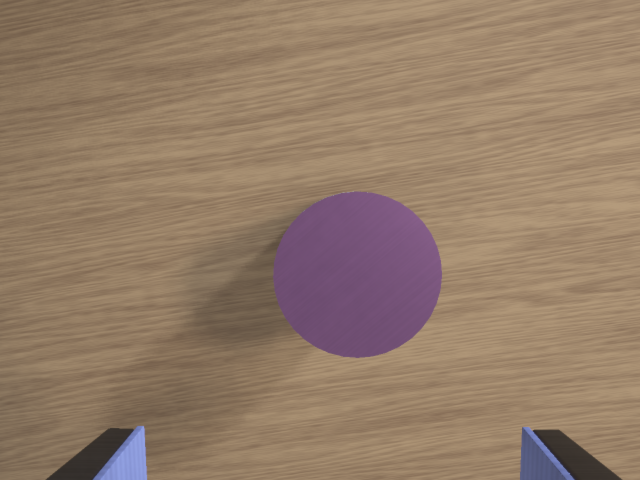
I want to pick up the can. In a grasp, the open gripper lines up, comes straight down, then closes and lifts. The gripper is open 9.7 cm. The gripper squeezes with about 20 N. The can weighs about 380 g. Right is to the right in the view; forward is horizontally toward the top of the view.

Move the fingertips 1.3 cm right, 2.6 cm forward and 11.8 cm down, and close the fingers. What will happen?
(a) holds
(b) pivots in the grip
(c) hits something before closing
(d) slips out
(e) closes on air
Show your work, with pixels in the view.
Open fingertips: (263, 276) and (447, 275)
Their height above the table: 7.3 cm
Way in: clear.
The fingers overlap it by 3.7 cm from their tips.
Width at the pads: 7.3 cm
Once gripped, the pads press on it head-on.
Weight: about 380 g
Center of mass: (350, 258), 0.7 cm horizontally from the middle of where it's gripped
The pads can hold that.
Answer: a
